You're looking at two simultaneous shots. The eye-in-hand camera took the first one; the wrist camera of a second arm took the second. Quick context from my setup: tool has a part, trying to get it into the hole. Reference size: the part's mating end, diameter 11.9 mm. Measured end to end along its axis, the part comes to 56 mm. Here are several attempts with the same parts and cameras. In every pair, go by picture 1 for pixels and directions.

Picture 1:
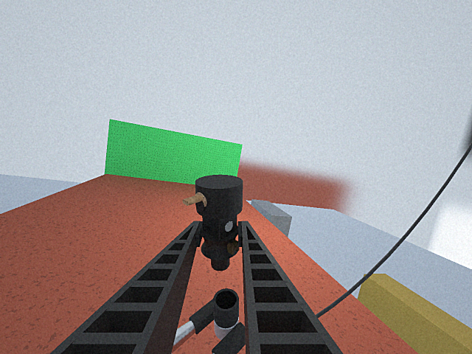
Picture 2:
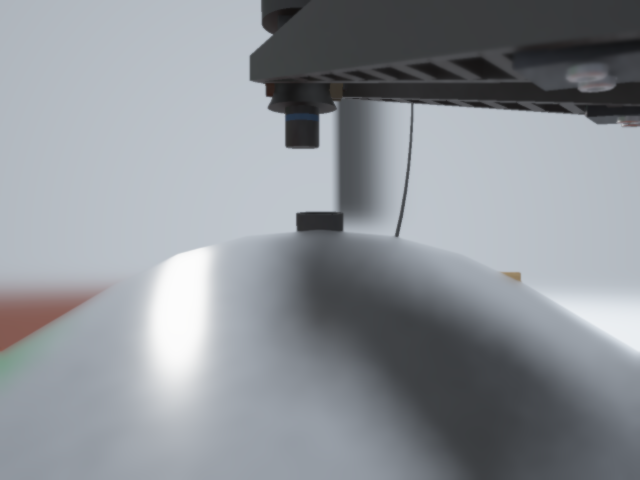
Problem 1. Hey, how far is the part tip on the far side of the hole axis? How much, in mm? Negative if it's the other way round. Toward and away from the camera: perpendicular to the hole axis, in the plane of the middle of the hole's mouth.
5.2
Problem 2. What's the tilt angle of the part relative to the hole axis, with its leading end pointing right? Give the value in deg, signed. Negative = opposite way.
-1
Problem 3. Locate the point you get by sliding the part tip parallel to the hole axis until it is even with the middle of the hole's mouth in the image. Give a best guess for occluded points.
(221, 292)

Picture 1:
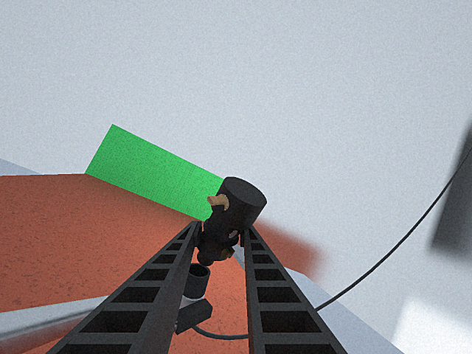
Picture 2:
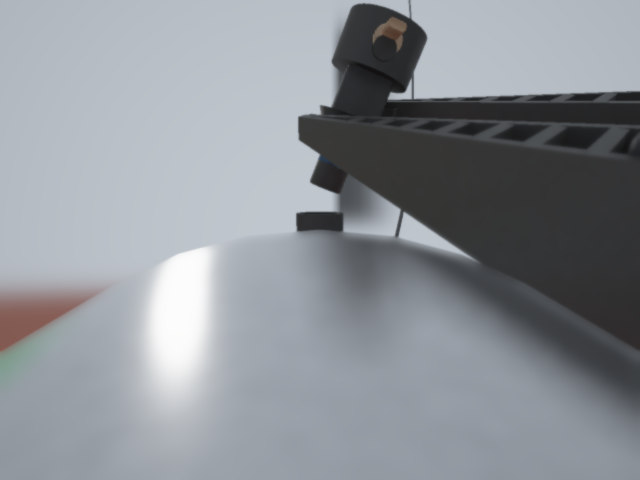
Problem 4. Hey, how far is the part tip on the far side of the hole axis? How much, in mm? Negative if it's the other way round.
-0.2
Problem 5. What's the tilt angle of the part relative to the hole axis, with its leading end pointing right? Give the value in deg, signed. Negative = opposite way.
-12
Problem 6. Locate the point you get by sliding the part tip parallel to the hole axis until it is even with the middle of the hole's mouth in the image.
(201, 271)
